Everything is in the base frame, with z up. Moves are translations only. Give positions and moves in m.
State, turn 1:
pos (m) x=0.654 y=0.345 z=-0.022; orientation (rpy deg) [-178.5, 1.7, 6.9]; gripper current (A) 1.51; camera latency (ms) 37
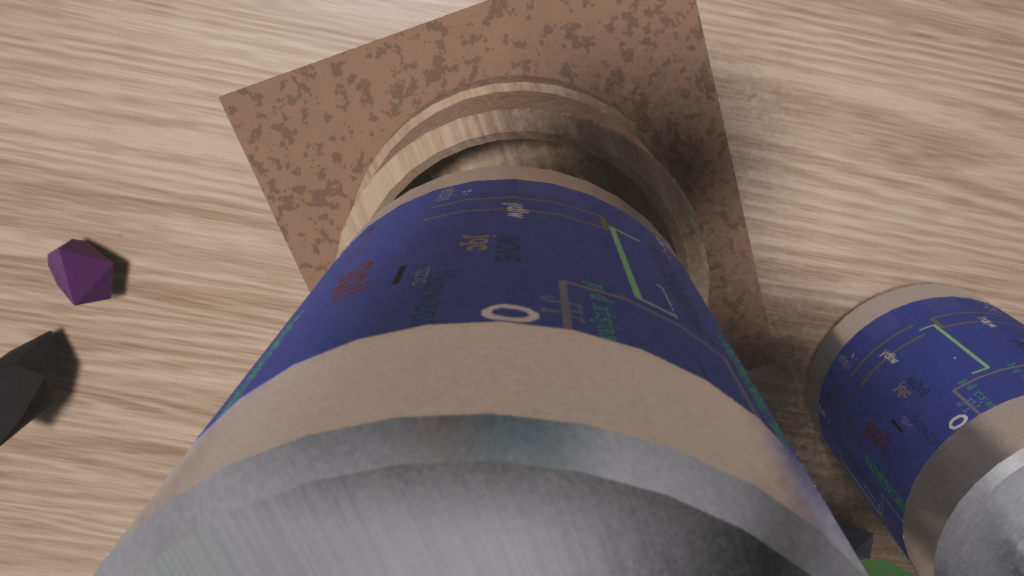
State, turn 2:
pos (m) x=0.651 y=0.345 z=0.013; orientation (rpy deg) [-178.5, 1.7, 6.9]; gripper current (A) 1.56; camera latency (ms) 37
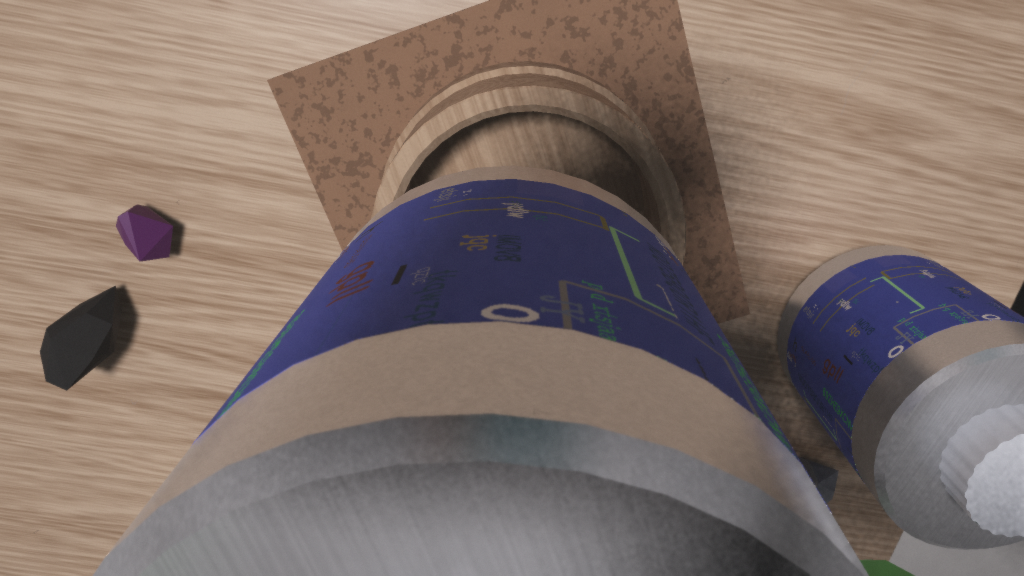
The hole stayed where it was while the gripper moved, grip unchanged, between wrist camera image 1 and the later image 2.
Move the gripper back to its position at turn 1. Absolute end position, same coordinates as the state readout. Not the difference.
x=0.654 y=0.345 z=-0.022
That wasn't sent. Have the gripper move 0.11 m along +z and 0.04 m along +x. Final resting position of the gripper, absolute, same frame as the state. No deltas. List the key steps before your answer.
Now at x=0.651 y=0.345 z=0.013
Move by x=0.040 y=0.000 z=0.110
x: 0.651 + 0.040 = 0.691
y: 0.345 + 0.000 = 0.345
z: 0.013 + 0.110 = 0.123
=> x=0.691 y=0.345 z=0.123
